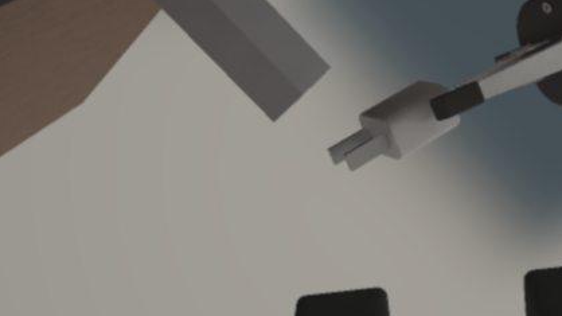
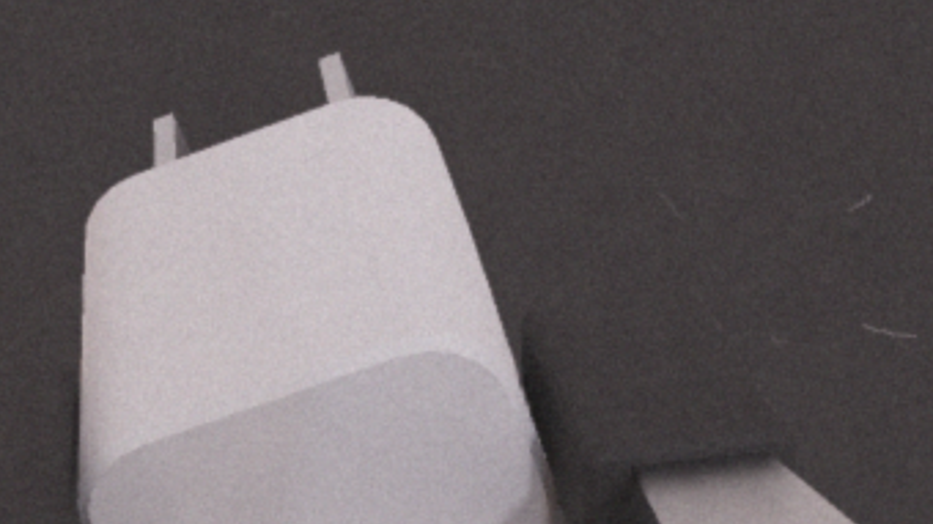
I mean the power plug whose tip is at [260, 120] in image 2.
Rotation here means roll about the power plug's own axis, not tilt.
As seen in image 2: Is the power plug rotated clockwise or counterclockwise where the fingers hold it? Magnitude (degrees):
counterclockwise, 15.8°
